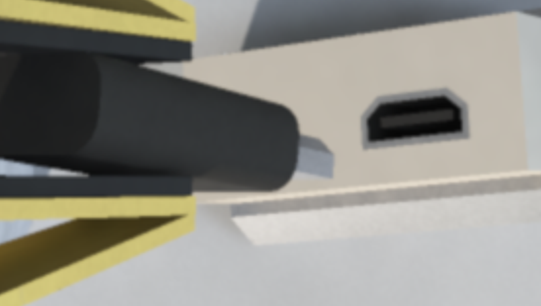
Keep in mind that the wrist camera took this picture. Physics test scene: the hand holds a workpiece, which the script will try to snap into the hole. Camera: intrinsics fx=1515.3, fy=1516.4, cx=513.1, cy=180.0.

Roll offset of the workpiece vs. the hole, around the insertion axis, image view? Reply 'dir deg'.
cw 4.9

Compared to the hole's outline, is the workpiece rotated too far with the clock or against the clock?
with

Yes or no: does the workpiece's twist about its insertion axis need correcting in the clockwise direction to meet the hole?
No

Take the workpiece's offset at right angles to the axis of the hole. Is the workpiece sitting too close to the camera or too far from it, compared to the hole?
Too close

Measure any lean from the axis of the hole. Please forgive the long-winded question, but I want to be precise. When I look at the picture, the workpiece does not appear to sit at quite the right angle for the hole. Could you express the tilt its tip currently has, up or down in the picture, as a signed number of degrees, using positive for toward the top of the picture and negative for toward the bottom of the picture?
-6.0°

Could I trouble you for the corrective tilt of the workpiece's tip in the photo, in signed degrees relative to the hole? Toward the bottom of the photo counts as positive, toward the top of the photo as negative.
-6.0°

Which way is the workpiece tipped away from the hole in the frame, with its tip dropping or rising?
dropping

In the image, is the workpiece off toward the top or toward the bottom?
Bottom

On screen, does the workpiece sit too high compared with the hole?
No

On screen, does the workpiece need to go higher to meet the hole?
Yes
